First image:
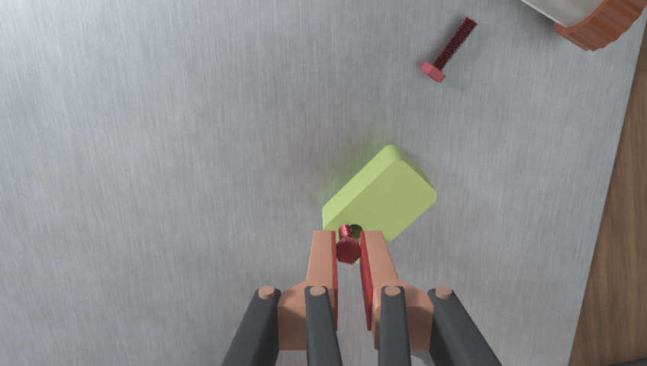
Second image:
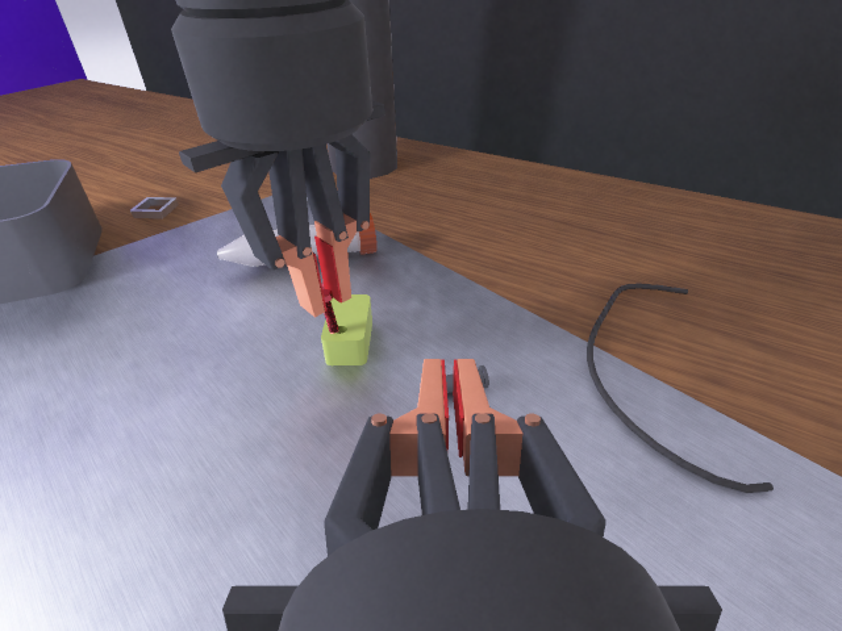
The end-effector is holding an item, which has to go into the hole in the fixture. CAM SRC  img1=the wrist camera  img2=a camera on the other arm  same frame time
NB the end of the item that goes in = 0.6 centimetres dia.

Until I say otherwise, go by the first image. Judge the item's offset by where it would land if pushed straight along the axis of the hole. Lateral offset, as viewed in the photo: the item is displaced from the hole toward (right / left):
Left
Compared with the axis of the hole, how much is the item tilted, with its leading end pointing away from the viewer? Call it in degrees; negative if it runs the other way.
10.1
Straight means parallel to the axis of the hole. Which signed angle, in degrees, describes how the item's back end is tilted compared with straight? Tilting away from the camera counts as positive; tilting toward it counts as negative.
-10.1°
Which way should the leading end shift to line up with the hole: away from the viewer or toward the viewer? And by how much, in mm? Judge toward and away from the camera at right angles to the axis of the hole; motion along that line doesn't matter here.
Away, 1.7 mm
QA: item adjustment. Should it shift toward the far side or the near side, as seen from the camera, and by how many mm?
Far side, 1.7 mm
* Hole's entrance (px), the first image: [354, 231]
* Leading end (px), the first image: [345, 230]
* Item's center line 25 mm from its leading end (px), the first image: [348, 250]
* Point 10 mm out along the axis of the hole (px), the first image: [356, 243]
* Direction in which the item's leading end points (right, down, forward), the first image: [0.00, -0.22, 0.98]
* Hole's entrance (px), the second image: [340, 329]
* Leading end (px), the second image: [334, 330]
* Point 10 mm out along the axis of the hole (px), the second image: [338, 316]
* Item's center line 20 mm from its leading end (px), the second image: [326, 302]
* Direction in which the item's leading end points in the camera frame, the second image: [0.15, 0.84, 0.52]
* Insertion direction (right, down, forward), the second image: [0.01, 0.79, 0.61]
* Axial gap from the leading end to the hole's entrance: 0.6 mm
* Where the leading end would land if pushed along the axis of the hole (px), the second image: [334, 331]
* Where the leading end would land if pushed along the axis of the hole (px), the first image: [345, 229]
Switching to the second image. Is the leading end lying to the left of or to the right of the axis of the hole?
Left
